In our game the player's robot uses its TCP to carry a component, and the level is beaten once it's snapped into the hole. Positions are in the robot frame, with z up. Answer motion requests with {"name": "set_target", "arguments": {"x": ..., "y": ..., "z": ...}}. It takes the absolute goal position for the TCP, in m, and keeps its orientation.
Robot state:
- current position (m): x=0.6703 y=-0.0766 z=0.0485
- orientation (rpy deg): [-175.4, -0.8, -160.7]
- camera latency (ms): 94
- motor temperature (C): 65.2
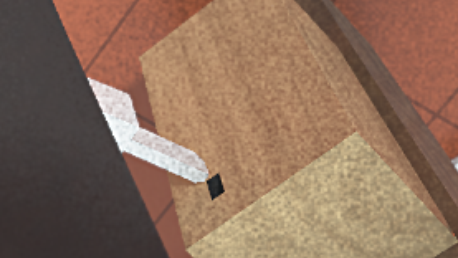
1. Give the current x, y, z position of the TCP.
x=0.6703 y=-0.0766 z=0.0485
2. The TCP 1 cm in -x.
{"name": "set_target", "arguments": {"x": 0.6603, "y": -0.0766, "z": 0.0485}}
